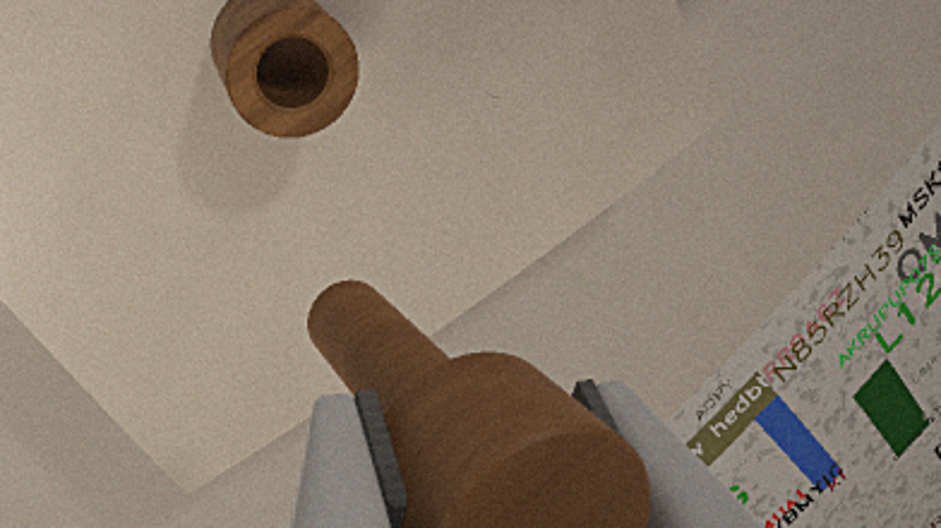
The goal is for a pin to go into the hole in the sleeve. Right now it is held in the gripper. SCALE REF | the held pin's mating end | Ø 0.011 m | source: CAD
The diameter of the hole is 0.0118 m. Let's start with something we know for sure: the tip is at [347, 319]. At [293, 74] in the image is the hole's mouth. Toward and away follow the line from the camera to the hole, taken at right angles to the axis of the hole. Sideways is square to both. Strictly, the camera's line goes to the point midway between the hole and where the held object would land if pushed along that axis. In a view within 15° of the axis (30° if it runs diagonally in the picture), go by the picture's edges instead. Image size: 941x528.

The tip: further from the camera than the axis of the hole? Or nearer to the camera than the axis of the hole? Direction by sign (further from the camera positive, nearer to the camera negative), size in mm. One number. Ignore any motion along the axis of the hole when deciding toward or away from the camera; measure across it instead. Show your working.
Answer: Tip at [347, 319], hole at [293, 74]
Gap along the axis ≈ 39.8 mm
Pushed straight in, it lands at [293, 204]
Its miss has a component of 113.1 px further from the camera
Scale that way ≈ 5.74 px/mm
Offset = 113.1 / 5.74 = 19.7 mm
Answer: 19.7
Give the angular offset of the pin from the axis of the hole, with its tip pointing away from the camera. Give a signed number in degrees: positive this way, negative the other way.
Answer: 6
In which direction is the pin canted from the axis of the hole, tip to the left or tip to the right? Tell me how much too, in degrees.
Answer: Left, 8 deg
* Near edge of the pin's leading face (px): [327, 287]
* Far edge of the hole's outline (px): [310, 104]
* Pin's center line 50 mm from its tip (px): [507, 495]
